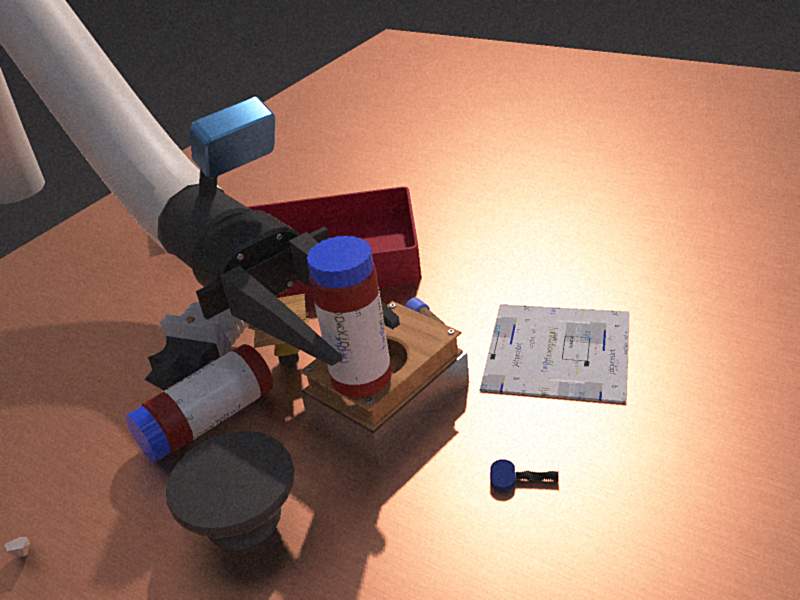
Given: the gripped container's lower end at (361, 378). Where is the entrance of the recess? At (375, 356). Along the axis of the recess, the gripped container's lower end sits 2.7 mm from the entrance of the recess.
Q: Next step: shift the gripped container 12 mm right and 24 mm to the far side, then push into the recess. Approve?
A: Yes. It's already straight, so go ahead.
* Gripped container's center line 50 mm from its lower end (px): (351, 321)
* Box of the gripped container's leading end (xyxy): [334, 360, 388, 397]
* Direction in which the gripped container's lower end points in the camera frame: [0.11, 0.80, 0.59]
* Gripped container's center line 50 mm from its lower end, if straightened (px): (351, 321)
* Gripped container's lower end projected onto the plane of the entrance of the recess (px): (362, 381)
